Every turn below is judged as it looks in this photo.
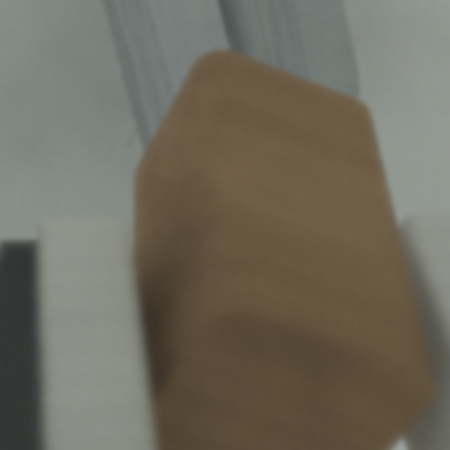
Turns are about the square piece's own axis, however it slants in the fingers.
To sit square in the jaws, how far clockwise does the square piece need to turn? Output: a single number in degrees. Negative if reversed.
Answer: -21
